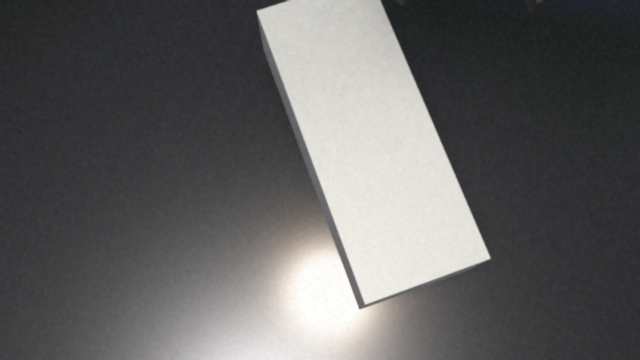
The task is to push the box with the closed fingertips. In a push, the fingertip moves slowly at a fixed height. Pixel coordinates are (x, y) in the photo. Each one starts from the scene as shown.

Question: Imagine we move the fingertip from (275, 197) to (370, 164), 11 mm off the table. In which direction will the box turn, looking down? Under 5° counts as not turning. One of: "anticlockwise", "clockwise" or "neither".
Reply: anticlockwise

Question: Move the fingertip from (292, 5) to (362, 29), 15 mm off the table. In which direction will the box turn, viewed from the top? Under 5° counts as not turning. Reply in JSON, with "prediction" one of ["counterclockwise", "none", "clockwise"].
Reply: {"prediction": "clockwise"}

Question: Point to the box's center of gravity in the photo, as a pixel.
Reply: (364, 142)

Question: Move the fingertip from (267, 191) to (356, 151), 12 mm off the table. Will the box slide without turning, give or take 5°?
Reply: Yes

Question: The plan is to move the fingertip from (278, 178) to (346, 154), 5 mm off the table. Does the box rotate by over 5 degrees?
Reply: No

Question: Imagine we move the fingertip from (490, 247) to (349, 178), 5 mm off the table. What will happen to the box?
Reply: It slides, and turns clockwise by about 30° (seen from above).

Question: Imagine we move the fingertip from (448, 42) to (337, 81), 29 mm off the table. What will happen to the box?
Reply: It slides, and turns counterclockwise by about 25° (seen from above).

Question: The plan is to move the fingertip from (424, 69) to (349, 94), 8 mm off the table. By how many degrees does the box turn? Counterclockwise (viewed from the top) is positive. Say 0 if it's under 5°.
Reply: 20
